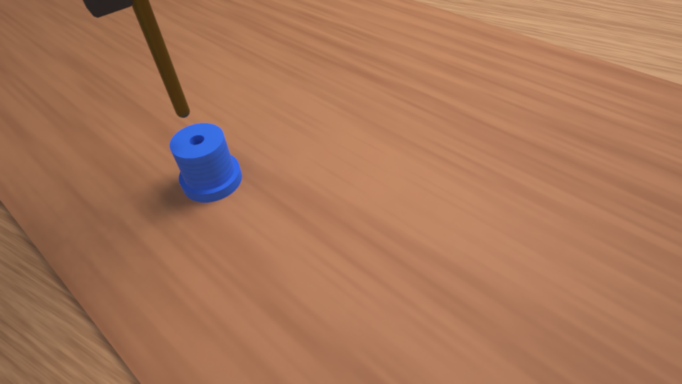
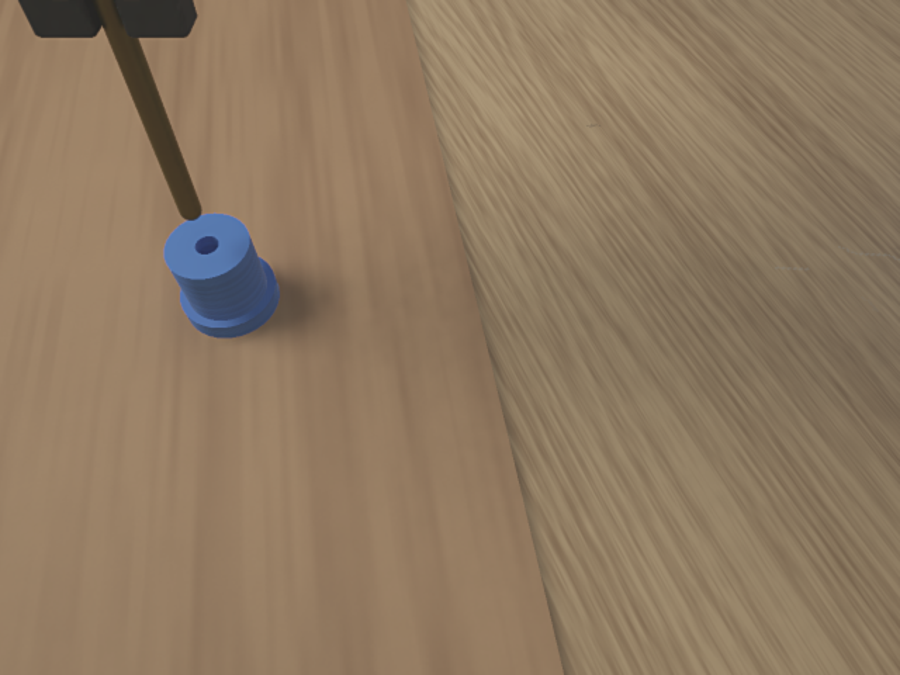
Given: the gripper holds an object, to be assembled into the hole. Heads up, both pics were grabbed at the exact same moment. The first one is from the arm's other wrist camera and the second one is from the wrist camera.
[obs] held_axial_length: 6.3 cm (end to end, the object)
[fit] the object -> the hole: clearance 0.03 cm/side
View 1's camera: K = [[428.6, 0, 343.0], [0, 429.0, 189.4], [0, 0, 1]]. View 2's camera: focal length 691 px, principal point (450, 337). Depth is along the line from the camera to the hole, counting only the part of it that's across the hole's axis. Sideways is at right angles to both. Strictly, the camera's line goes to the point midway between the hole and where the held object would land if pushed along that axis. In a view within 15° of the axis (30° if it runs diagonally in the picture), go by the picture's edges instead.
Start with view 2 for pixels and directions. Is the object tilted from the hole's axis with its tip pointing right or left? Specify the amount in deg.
3.6 degrees left
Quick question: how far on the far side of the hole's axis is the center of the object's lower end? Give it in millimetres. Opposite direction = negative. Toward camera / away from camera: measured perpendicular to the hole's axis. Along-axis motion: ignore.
-1.3
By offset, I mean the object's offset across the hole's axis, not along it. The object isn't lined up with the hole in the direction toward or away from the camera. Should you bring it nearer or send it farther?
Farther
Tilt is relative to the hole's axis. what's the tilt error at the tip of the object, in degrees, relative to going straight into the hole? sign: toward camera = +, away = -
+4.1°
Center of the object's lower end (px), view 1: (184, 116)
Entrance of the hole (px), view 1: (196, 139)
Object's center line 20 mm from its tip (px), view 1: (165, 66)
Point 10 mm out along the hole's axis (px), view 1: (188, 117)
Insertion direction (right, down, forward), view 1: [0.04, 0.67, 0.74]
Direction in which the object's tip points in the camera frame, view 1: [0.00, 0.61, 0.79]
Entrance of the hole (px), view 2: (206, 245)
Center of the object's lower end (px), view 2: (193, 217)
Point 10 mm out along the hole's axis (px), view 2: (191, 214)
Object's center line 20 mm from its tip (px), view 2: (162, 137)
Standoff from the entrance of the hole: 10.2 mm
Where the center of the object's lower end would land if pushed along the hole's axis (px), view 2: (208, 249)
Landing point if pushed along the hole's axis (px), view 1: (193, 139)
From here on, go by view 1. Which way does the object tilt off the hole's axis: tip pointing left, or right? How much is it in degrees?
0.1 degrees left
